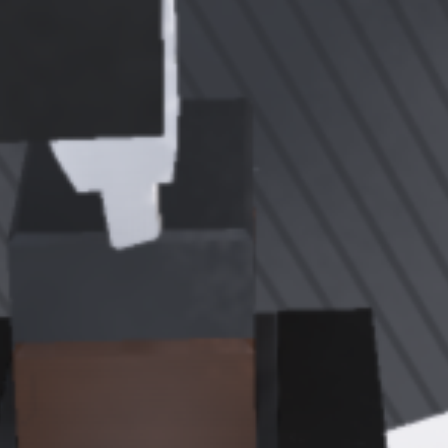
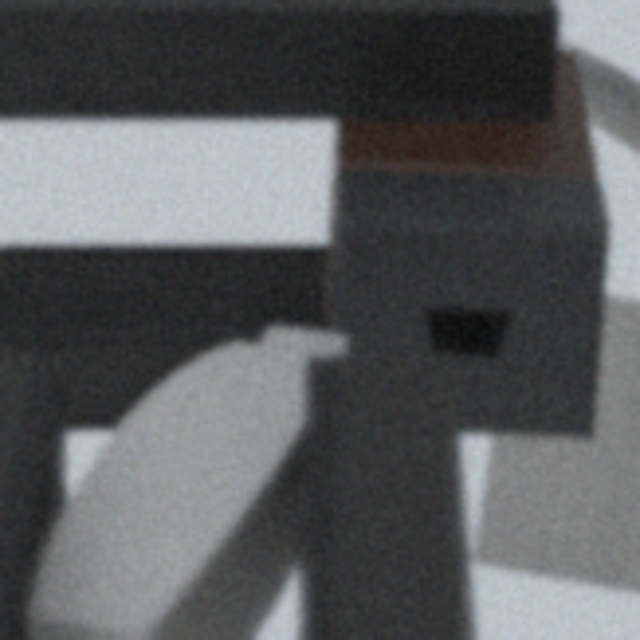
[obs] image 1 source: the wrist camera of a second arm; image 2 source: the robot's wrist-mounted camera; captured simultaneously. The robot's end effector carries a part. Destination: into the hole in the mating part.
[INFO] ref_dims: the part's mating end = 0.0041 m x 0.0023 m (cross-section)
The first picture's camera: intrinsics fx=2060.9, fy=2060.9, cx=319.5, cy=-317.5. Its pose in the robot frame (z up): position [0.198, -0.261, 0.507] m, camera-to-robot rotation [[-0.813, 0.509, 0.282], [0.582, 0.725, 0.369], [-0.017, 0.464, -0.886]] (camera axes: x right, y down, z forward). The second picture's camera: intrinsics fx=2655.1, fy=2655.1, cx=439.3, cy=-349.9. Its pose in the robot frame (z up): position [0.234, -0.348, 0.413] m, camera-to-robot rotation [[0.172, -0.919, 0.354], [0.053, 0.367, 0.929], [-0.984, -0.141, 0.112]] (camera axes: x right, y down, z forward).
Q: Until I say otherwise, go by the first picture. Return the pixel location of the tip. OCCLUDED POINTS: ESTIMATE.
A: (137, 221)

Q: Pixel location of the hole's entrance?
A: (137, 161)

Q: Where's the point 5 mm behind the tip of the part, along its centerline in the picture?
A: (124, 149)

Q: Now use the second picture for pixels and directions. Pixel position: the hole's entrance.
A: (467, 333)

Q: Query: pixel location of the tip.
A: (312, 349)

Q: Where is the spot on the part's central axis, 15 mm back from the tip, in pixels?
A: (220, 483)

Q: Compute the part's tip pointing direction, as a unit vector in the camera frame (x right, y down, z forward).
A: [0.24, -0.15, 0.96]

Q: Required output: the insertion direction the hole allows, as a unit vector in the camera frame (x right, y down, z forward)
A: [-0.03, -0.25, 0.97]

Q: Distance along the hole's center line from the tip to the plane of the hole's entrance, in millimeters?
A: 1.4 mm

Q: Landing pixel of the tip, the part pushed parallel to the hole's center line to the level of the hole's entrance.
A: (313, 335)

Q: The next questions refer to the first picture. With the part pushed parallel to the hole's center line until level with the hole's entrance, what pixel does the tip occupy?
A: (138, 245)

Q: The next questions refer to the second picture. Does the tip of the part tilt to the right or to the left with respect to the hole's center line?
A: right

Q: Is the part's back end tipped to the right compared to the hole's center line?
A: no

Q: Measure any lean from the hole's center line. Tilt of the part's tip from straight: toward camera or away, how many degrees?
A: Away, 6°

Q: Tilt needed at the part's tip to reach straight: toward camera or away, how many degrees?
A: Toward, 6°

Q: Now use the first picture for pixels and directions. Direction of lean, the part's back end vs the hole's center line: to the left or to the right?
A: left
